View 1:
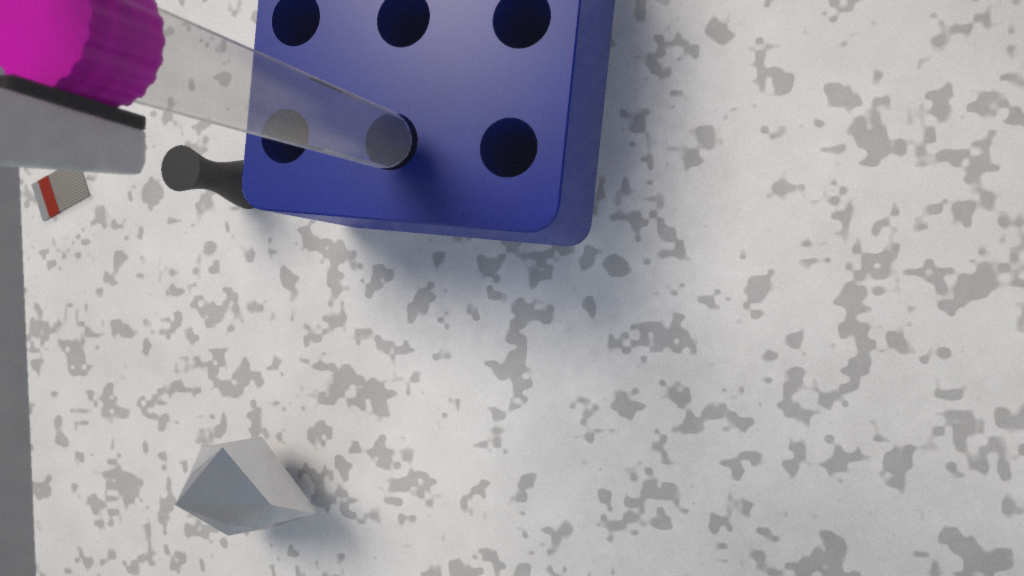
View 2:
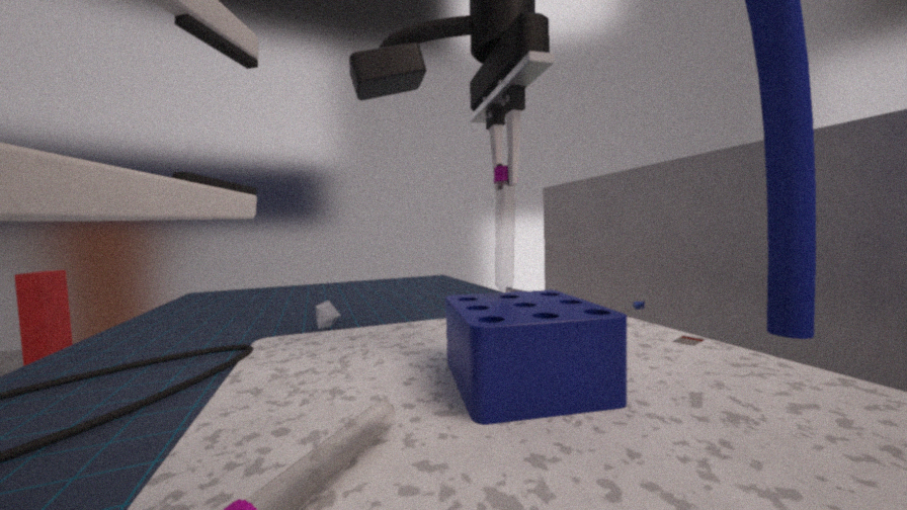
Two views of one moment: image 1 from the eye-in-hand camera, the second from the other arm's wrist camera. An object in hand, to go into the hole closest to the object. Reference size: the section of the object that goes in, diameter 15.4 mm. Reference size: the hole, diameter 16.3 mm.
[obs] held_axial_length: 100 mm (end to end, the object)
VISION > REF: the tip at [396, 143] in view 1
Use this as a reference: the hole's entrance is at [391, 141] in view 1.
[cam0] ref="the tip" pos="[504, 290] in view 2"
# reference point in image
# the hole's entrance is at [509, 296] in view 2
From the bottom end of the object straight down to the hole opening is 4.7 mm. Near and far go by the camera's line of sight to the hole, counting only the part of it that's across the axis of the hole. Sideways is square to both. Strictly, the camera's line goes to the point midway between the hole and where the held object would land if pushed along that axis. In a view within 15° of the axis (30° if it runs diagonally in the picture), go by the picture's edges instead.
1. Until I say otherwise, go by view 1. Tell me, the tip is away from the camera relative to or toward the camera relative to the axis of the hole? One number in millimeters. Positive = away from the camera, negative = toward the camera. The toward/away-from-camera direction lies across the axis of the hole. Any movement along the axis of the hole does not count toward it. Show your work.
View 1: tip at [396, 143], hole at [391, 141]
View 2: tip at [504, 290], hole at [509, 296]
Let g be the gap along the axis, d the offset away from view 1's camera, and s the offset downward in view 1
s ≈ -0.1 mm
In view 1 it looks -1.4 mm out along the axis: 0.47 g + 0.88 d = -1.4
In view 2 it looks 4.7 mm out along the axis: 0.98 g - 0.01 d + 0.18 s = 4.7
Solving: g = 4.8 mm, d = -4.1 mm
So: -4.1

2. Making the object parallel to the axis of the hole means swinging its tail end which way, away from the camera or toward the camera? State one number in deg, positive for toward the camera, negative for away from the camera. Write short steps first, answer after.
If it were straight, the object would be seen about 28° from end-on
It's seen about 30° from end-on
Its tail end leans 30 - 28 = 2° away from the camera, so its tip points toward the camera
So: 2

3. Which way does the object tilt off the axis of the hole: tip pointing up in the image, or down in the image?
Up

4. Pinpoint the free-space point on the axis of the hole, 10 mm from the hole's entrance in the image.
[375, 133]

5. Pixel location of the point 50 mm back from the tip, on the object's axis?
[279, 102]

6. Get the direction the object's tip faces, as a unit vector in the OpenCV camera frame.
[0.31, -0.04, 0.95]

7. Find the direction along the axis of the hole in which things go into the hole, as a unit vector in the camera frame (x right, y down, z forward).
[0.26, 0.00, 0.97]

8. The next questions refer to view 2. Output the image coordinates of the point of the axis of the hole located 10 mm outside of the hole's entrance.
[509, 284]

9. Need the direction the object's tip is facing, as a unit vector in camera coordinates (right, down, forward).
[-0.01, 1.00, 0.01]

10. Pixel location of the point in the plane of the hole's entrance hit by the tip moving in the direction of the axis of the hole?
[504, 296]

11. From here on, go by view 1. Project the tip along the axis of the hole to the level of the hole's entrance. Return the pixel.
[403, 147]

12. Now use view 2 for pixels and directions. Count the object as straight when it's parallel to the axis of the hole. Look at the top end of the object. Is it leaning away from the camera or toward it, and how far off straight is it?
Away from the camera, 3 degrees

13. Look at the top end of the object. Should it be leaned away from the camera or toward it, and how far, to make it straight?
Toward the camera, 3 degrees
